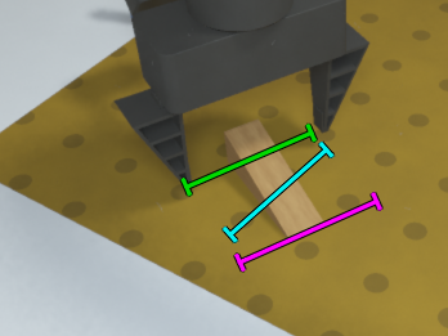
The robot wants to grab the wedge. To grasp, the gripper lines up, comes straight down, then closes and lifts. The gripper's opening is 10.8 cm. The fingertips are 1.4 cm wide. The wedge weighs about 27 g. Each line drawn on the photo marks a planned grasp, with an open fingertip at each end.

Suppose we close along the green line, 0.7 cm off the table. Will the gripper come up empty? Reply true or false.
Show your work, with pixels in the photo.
Open fingertips: (186, 187) and (311, 132)
Way in: clear.
The fingers overlap it by 2.2 cm from their tips.
Width at the pads: 2.8 cm
Once gripped, the pads press on it head-on.
Weight: about 27 g
Center of mass: (264, 171), 2.1 cm horizontally from the middle of where it's gripped
The pads can hold that.
Answer: false
